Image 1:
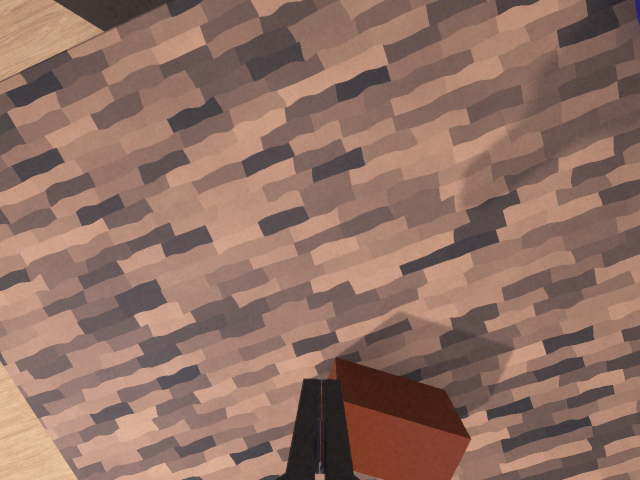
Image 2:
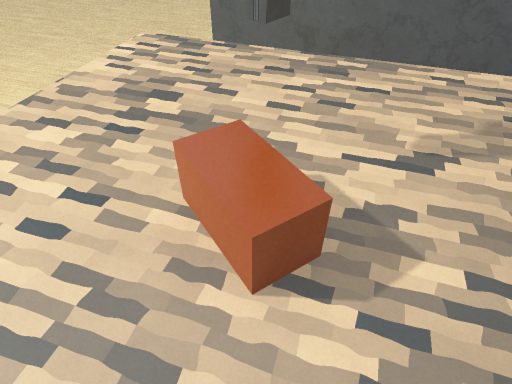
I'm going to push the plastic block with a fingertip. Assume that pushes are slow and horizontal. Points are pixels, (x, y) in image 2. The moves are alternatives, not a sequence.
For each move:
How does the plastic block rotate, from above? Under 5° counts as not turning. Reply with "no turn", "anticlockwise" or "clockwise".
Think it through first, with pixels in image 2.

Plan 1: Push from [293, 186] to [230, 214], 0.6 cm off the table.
Center of mass: [245, 197]
Looking along the push, its line passes 0.7 cm right of the center of mass.
Pushing on the right turns it counterclockwise.
Answer: anticlockwise

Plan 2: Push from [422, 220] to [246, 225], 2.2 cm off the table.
Center of mass: [245, 197]
Looking along the push, its line passes 2.1 cm left of the center of mass.
Pushing on the left turns it clockwise.
Answer: clockwise

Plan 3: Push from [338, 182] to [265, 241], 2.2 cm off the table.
Center of mass: [245, 197]
Looking along the push, its line passes 2.9 cm left of the center of mass.
Pushing on the left turns it clockwise.
Answer: clockwise

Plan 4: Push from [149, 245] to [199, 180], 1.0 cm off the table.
Center of mass: [245, 197]
Looking along the push, its line passes 3.6 cm left of the center of mass.
Pushing on the left turns it clockwise.
Answer: clockwise

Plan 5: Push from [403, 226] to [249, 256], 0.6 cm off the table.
Center of mass: [245, 197]
Looking along the push, its line passes 2.7 cm left of the center of mass.
Pushing on the left turns it clockwise.
Answer: clockwise

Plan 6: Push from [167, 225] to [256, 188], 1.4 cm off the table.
Center of mass: [245, 197]
Looking along the push, its line passes 1.0 cm left of the center of mass.
Pushing on the left turns it clockwise.
Answer: clockwise
